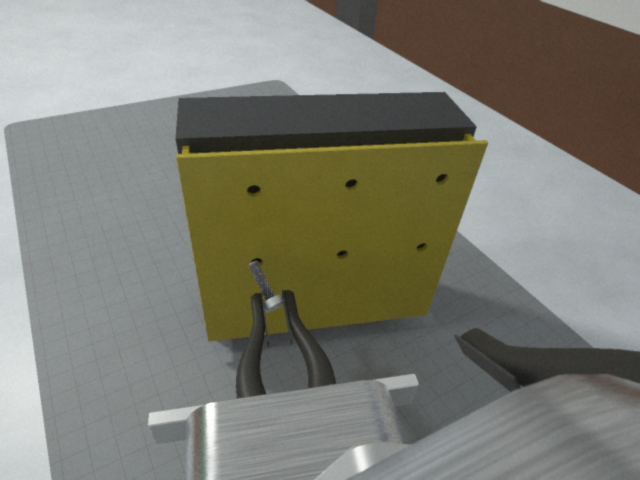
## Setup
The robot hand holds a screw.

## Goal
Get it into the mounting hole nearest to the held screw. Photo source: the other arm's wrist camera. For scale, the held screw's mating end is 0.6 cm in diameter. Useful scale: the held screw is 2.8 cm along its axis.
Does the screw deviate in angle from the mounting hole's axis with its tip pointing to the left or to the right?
Left
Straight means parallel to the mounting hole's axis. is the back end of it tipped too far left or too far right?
right
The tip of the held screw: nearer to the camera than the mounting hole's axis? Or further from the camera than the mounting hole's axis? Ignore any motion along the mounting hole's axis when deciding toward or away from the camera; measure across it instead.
Nearer
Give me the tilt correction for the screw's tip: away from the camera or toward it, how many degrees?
Away from the camera, 29°
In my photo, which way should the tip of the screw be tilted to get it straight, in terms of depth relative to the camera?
Away from the camera
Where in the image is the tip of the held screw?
x=252, y=263
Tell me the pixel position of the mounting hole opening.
x=256, y=262
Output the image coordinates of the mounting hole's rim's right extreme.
x=263, y=261
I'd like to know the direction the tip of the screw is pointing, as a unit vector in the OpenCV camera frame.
[-0.47, -0.85, 0.24]
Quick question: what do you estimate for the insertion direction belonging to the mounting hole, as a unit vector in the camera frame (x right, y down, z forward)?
[-0.19, -0.67, 0.72]
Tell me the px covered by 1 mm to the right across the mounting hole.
1.7
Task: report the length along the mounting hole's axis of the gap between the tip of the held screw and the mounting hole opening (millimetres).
8 mm
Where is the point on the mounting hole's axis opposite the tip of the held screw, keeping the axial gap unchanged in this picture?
x=258, y=272
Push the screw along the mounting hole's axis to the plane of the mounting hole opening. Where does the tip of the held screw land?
x=251, y=253
